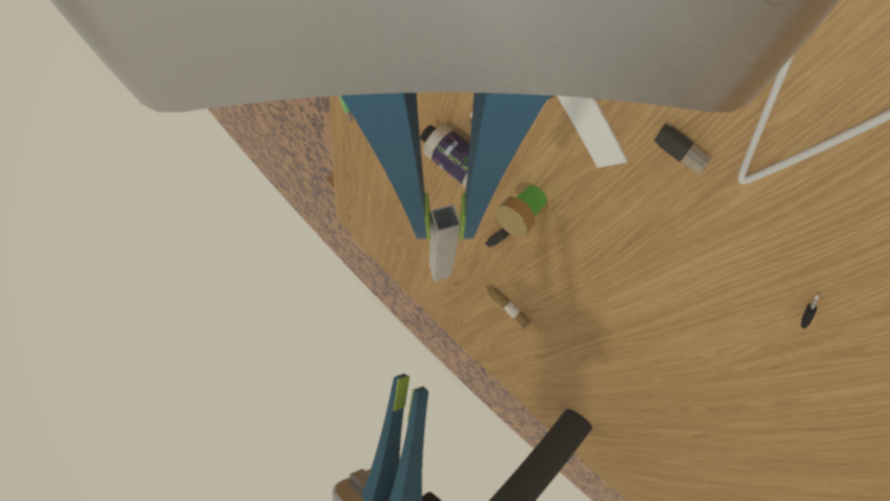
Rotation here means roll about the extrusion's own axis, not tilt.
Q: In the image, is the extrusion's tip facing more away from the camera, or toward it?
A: Away

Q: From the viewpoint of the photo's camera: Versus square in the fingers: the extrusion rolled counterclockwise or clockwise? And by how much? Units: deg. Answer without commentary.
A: Counterclockwise, 17°

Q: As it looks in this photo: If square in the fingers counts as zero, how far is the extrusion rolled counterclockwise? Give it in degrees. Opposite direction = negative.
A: 17

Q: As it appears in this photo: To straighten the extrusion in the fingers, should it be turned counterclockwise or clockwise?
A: Clockwise

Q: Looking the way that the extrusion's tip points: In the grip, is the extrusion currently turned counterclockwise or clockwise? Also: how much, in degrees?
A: Counterclockwise, 17°
